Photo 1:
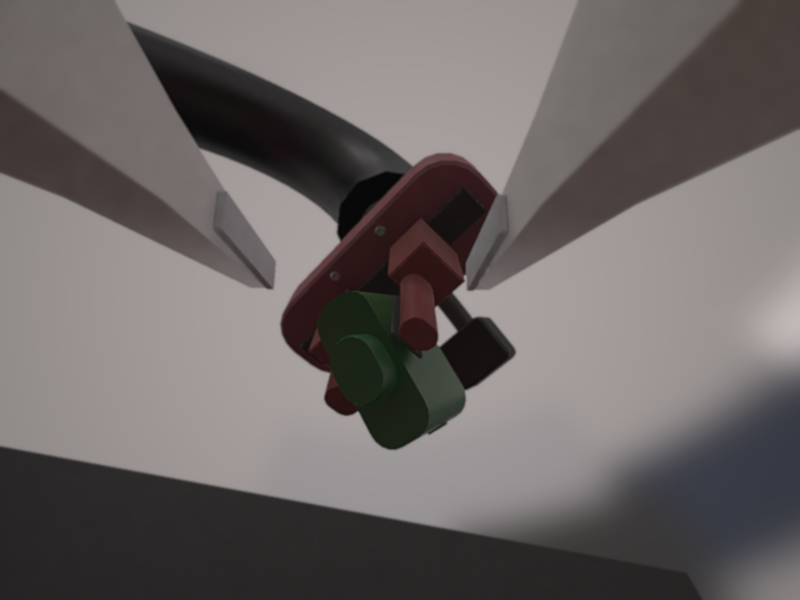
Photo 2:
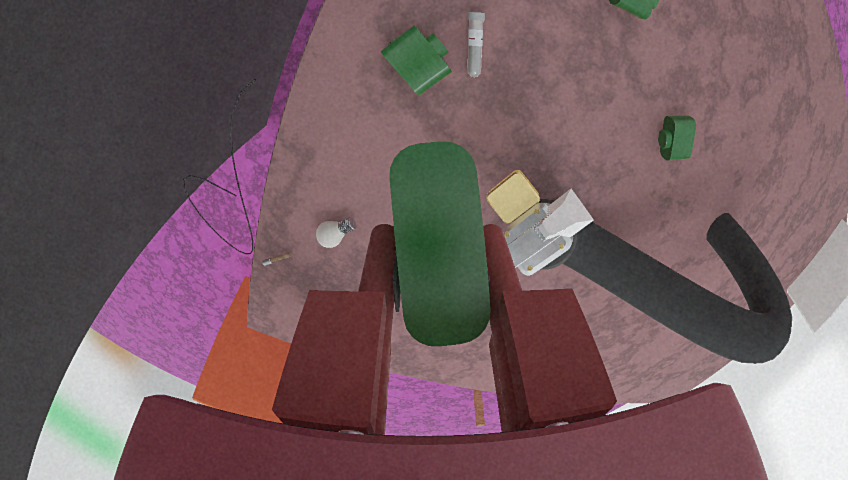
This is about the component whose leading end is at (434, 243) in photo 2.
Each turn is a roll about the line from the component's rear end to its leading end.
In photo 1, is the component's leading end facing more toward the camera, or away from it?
Toward

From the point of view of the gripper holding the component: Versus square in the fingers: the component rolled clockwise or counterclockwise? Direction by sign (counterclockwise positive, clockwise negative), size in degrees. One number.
6
